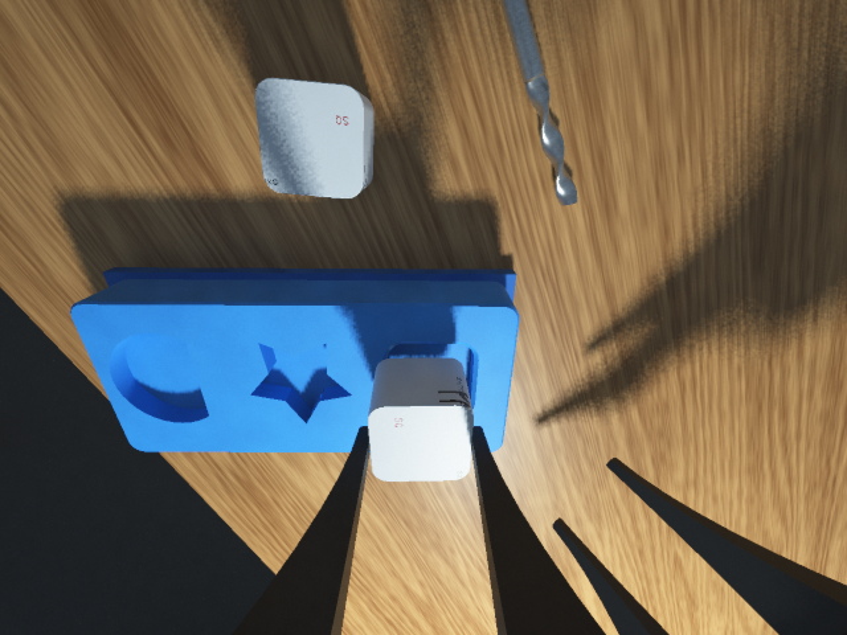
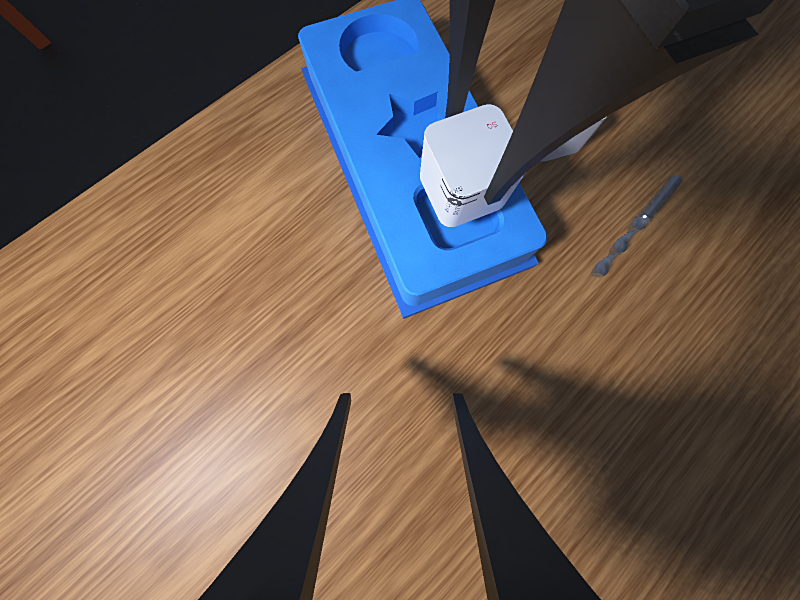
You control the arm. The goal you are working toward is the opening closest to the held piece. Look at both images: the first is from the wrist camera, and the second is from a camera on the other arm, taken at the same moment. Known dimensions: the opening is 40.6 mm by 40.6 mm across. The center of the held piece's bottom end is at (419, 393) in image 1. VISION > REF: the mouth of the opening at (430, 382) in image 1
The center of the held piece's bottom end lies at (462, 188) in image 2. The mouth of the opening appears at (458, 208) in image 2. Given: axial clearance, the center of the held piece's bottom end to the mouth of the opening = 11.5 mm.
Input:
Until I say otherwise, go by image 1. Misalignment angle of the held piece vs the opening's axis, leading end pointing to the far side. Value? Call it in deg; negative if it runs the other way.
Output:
-1
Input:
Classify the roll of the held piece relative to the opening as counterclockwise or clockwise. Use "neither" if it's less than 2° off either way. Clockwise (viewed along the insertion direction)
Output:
neither
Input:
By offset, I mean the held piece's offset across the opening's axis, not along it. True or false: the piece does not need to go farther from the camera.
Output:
False
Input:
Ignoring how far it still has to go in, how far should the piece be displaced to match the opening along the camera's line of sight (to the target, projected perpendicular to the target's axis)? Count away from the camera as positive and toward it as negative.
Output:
+2.2 mm
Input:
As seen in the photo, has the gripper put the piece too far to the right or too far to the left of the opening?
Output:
It has put it too far to the left.
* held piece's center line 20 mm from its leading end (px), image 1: (420, 425)
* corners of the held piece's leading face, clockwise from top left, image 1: (374, 358), (464, 357), (460, 425), (379, 426)
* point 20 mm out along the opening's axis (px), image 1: (431, 409)
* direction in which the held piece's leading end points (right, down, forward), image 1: [-0.02, -0.45, 0.89]
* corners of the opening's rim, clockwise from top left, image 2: (412, 190), (475, 167), (505, 226), (440, 251)
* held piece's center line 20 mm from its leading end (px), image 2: (470, 164)
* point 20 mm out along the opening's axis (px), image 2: (465, 187)
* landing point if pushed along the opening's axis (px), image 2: (458, 199)
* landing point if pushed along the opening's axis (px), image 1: (420, 378)
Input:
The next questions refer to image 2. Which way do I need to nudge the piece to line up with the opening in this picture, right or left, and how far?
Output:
Right, 1.8 mm
